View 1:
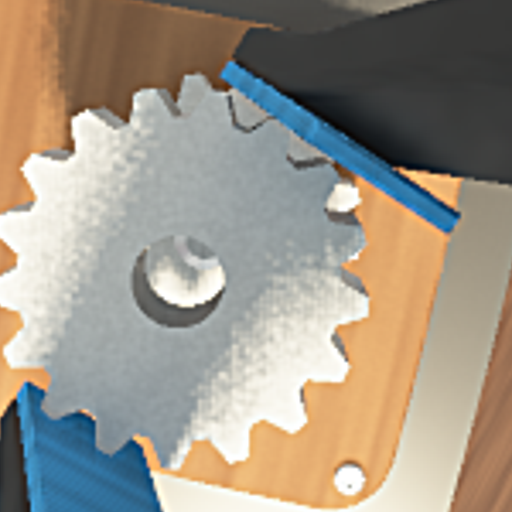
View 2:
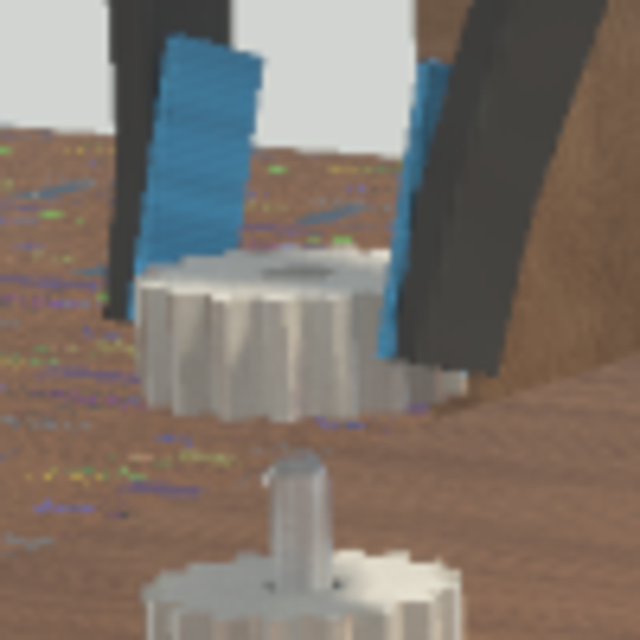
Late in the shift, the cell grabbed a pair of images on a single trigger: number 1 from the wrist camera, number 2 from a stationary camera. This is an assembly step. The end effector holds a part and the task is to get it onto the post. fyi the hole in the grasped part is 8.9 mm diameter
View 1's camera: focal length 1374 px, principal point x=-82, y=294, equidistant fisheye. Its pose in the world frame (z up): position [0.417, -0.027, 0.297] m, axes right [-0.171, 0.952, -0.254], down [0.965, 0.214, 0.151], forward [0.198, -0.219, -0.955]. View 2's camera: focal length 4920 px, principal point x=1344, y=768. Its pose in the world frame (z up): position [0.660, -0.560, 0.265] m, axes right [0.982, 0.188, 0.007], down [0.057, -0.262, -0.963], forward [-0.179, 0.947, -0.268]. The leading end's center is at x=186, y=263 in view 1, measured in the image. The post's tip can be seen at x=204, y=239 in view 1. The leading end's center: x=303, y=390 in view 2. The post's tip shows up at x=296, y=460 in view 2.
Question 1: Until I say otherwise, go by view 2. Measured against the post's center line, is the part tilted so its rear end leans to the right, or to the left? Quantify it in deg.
0°

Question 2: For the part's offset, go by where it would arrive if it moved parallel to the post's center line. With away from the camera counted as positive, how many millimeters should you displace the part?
1.8 mm

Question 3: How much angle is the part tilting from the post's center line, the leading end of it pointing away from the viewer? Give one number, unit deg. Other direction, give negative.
0
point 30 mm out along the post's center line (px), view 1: x=188, y=277
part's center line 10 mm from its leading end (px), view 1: x=180, y=276
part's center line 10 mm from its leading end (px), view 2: x=299, y=305
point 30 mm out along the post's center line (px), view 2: x=283, y=204
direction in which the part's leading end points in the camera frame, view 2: [-0.01, 0.96, 0.27]
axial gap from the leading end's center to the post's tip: 8.6 mm
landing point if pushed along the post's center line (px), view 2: x=307, y=462
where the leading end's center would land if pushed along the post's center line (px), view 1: x=191, y=253

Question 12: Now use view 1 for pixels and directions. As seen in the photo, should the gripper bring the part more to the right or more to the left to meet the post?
It should bring it more to the right.

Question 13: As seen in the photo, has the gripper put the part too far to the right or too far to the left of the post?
It has put it too far to the left.
